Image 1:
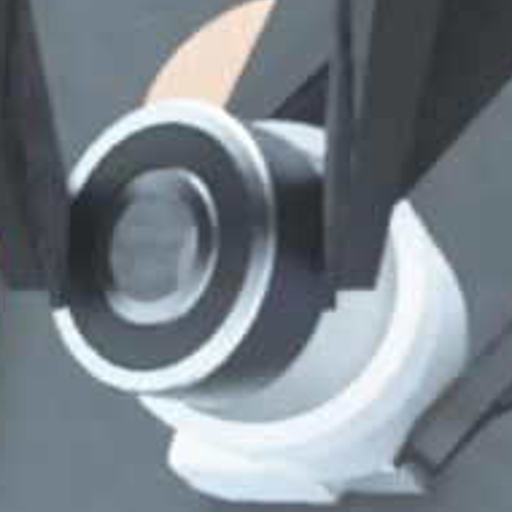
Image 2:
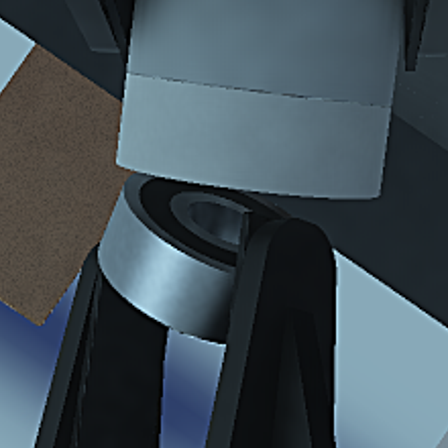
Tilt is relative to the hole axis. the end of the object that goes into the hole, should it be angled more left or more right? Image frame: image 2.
left
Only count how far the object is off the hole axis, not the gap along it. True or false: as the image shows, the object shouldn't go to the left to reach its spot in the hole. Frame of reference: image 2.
True
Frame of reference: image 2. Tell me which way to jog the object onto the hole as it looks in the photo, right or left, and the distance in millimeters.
Right, 2 millimeters
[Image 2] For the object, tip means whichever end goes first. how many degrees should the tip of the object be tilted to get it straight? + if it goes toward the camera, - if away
-17°
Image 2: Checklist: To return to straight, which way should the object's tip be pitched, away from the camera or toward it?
The tip should be pitched 17° away from the camera.
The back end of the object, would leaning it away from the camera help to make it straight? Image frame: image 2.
No
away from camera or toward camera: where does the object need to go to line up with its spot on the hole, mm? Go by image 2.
toward camera, 1 mm
